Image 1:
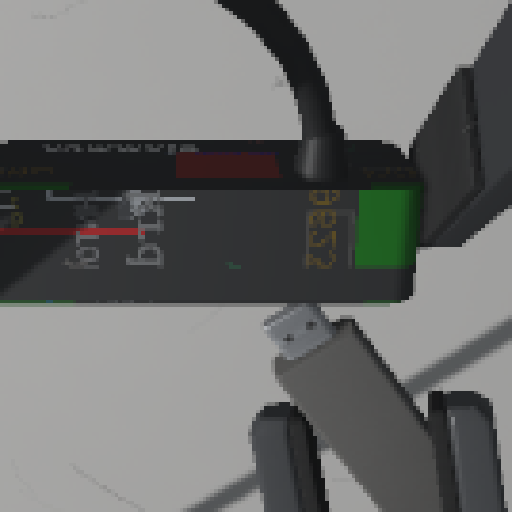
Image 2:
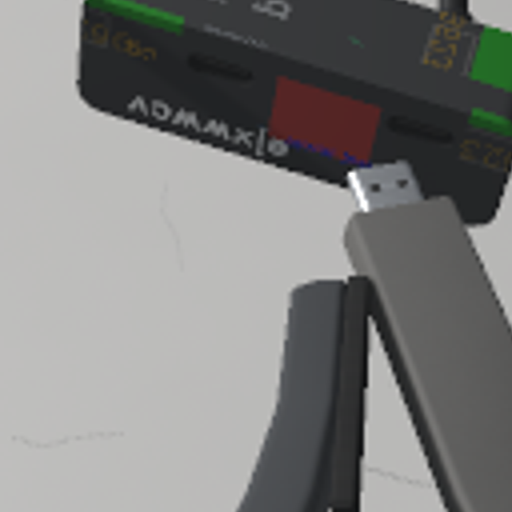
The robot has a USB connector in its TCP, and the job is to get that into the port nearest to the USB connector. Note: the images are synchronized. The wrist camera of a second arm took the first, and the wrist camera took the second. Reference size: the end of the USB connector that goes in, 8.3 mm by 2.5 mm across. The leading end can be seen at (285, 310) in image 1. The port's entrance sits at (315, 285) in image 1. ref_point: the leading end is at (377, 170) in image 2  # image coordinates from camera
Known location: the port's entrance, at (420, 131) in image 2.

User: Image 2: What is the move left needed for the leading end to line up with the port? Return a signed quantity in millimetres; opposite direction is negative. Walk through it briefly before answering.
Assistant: Leading end at (377, 170), port at (420, 131)
Gap along the axis ≈ 5.5 mm
Pushed straight in, it lands at (388, 139)
Its miss has a component of 27.2 px left
Scale that way ≈ 7.98 px/mm
Offset = 27.2 / 7.98 = 3.4 mm
Answer: -3.4
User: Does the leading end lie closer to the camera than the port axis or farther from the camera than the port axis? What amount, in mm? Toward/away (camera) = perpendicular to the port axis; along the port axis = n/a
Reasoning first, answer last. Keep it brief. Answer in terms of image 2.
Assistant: Image 2: leading end at (377, 170), port at (420, 131)
Image 1: leading end at (285, 310), port at (315, 285)
Let g be the gap along the axis, d the offset away from image 2's camera, and s the offset to the right in image 2
s ≈ -3.4 mm
In image 2 it looks 6.1 mm out along the axis: 0.72 g + 0.7 d + 0.01 s = 6.1
In image 1 it looks 3.8 mm out along the axis: 0.9 g - 0.43 d - 0.08 s = 3.8
Solving: g = 5.4 mm, d = 3.2 mm
Answer: Farther, 3.2 mm
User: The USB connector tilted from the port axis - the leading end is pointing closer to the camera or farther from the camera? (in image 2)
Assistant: Closer
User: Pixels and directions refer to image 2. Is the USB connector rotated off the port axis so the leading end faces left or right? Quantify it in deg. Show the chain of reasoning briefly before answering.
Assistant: Leading end at (377, 170)
30 mm back along its center line: (467, 385)
If it were straight, that would be at (307, 371)
The difference has a component of 158.8 px right
At about 9.26 px/mm, that's 158.8 / 9.26 = 17.1 mm
Its tail end leans asin(17.1 / 30) = 35° that way, so its leading end points left
Answer: Left, 35 degrees
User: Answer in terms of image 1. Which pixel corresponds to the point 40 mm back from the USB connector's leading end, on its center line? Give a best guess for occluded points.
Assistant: (424, 492)
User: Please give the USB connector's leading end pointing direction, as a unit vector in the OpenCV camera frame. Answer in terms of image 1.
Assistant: [-0.57, -0.75, -0.33]
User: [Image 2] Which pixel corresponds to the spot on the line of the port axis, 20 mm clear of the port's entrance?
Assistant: (380, 253)
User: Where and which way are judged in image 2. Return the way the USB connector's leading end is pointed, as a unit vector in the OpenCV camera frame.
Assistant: [-0.37, -0.68, 0.63]
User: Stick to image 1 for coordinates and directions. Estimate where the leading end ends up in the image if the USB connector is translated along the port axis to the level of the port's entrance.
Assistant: (287, 275)
